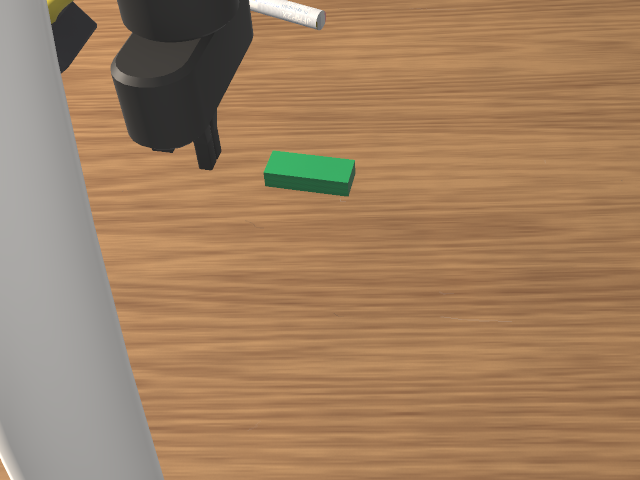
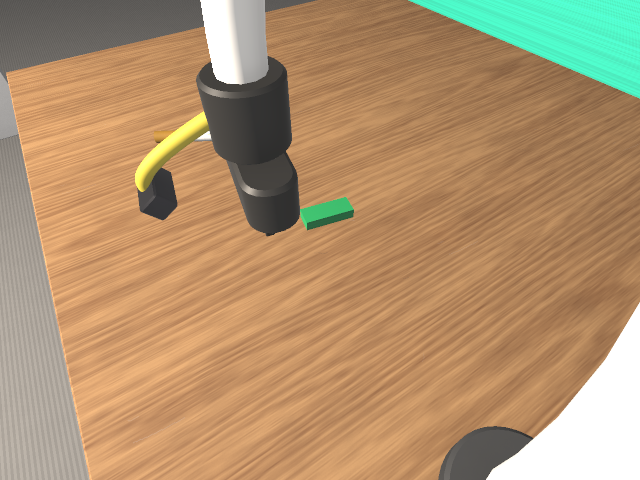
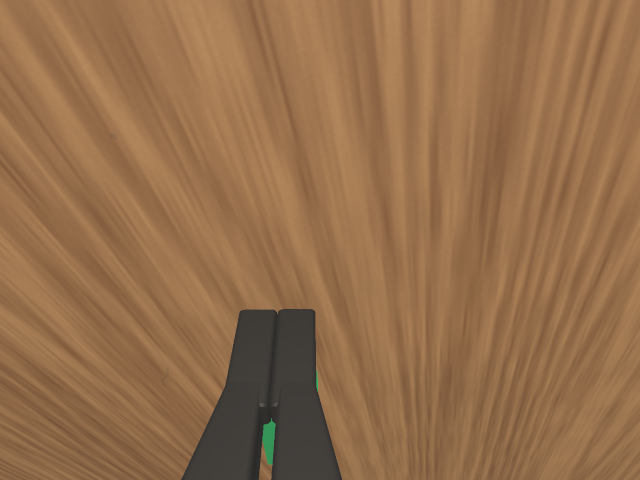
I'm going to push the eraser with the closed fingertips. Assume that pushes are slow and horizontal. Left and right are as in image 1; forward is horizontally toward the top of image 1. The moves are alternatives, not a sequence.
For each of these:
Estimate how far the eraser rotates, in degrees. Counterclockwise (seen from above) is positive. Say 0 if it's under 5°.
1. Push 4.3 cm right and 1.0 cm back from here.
0
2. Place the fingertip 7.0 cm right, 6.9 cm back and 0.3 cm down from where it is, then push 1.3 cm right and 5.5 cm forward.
43
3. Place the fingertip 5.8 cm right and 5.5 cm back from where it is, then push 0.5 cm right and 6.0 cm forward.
-43
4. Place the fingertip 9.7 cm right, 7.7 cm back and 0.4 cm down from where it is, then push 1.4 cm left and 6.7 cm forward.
48
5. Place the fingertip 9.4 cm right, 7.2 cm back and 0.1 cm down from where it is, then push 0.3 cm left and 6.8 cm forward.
53
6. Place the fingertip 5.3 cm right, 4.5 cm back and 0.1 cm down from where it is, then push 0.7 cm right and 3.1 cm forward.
-30
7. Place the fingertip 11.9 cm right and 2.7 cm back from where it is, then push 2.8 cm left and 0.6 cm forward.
0
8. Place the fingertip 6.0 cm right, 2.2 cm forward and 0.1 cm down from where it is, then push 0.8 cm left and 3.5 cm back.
37
